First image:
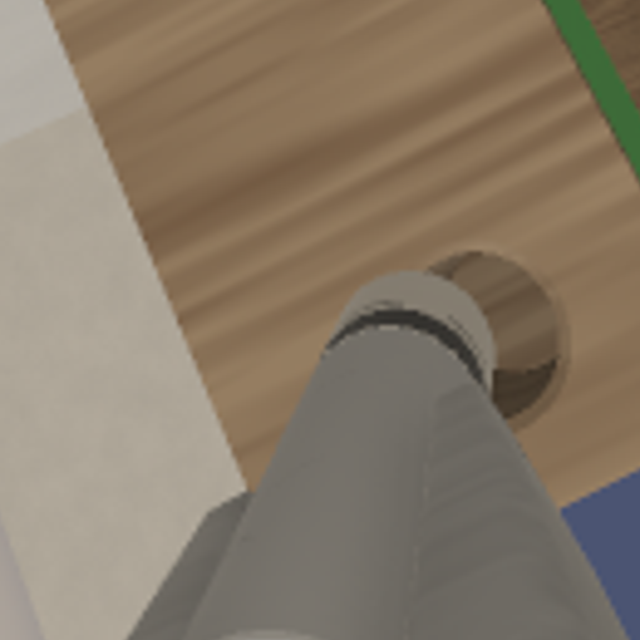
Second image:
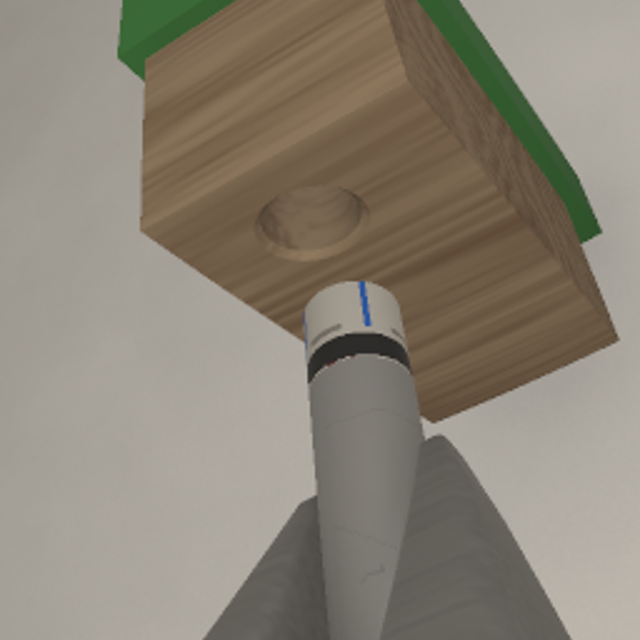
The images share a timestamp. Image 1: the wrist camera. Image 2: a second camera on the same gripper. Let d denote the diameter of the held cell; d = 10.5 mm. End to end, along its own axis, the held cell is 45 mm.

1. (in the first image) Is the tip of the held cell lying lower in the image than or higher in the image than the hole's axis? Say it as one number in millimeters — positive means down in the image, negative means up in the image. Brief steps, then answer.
Tip at (414, 350), hole at (476, 337)
Gap along the axis ≈ 12.9 mm
Pushed straight in, it lands at (441, 329)
Its miss has a component of 7.6 px up in the image
Scale that way ≈ 14.44 px/mm
Offset = 7.6 / 14.44 = 0.5 mm
Answer: -0.5
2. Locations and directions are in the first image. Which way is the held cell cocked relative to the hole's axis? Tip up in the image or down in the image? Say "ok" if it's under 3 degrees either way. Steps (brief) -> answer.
Tip at (414, 350)
30 mm back along its center line: (341, 584)
If it were straight, that would be at (313, 427)
The difference has a component of 159.8 px down in the image
At about 24.07 px/mm, that's 159.8 / 24.07 = 6.6 mm
Its back end leans asin(6.6 / 30) = 13° that way, so its tip points up in the image
Answer: Up
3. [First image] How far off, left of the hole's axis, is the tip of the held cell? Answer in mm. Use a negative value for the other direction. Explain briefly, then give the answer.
Tip at (414, 350), hole at (476, 337)
Gap along the axis ≈ 12.9 mm
Pushed straight in, it lands at (441, 329)
Its miss has a component of 35.0 px left
Scale that way ≈ 13.57 px/mm
Offset = 35.0 / 13.57 = 2.6 mm
Answer: +2.6
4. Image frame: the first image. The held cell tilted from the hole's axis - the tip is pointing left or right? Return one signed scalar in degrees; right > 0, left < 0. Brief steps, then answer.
Tip at (414, 350)
30 mm back along its center line: (341, 584)
If it were straight, that would be at (313, 427)
The difference has a component of 24.7 px right
At about 21.66 px/mm, that's 24.7 / 21.66 = 1.1 mm
Its back end leans asin(1.1 / 30) = 2° that way, so its tip points left
Answer: -2
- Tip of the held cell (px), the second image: (351, 314)
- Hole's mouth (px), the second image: (312, 225)
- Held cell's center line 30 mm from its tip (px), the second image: (384, 553)
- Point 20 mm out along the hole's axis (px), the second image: (337, 371)
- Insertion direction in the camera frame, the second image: [-0.17, -0.68, 0.71]
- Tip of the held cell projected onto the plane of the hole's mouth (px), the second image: (334, 224)
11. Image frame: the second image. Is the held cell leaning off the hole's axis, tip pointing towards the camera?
No
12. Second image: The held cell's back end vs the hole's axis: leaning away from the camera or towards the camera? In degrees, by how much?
Towards, 13 degrees
